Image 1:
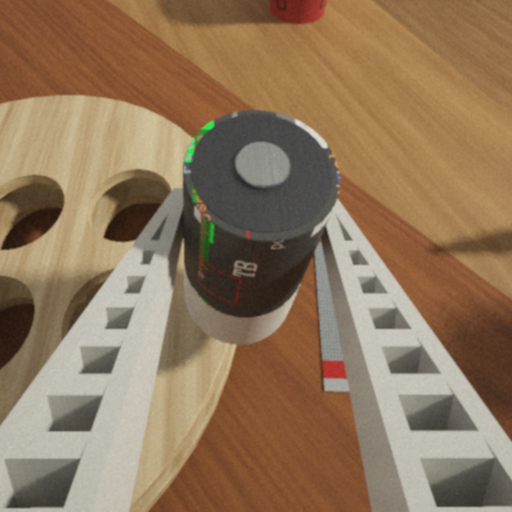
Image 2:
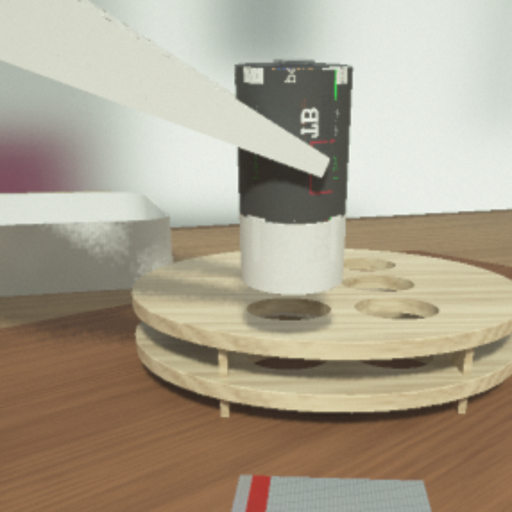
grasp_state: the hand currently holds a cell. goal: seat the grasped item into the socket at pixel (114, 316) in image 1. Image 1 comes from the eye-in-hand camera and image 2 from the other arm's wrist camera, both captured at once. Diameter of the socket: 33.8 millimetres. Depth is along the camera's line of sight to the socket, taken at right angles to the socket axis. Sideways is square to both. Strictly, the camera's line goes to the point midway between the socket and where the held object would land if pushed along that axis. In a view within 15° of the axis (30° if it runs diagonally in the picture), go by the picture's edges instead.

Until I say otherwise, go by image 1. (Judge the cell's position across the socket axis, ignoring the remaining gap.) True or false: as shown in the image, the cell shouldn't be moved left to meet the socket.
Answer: False
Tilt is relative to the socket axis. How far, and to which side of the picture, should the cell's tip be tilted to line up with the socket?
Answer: 5.2° to the right
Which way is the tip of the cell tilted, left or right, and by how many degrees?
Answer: Left, 5.2 degrees
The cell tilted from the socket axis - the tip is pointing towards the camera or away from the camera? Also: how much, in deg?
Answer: 2.4° away
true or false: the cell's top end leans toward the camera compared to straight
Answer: true
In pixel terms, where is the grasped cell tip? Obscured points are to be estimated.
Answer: [238, 285]
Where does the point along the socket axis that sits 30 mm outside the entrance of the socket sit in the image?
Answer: [91, 279]
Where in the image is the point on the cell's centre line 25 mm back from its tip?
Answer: [246, 247]
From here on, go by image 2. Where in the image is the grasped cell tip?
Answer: [292, 278]
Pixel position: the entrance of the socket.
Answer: [288, 308]
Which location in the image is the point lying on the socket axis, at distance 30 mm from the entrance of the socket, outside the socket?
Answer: [289, 230]
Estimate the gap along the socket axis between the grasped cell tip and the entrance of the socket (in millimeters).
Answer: 21.2
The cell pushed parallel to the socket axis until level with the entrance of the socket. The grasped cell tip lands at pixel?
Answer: [291, 341]
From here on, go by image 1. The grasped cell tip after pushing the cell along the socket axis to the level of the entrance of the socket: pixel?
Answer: [240, 311]
